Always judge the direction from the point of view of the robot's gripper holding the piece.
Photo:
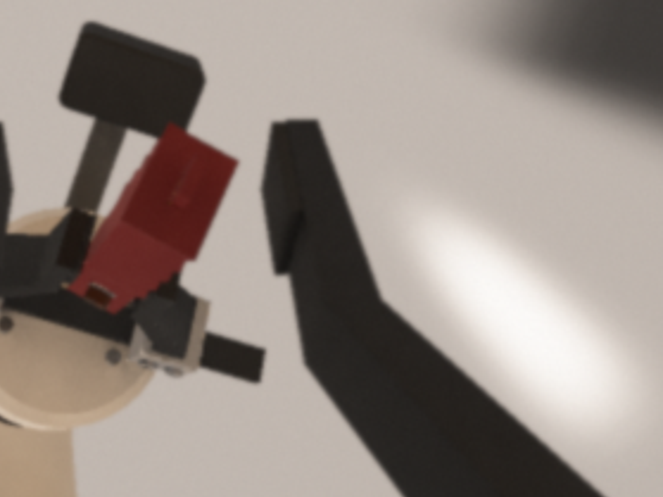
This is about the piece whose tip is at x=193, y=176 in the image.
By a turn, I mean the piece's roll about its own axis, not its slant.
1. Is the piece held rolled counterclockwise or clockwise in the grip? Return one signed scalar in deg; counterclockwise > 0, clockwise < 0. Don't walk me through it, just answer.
11.4
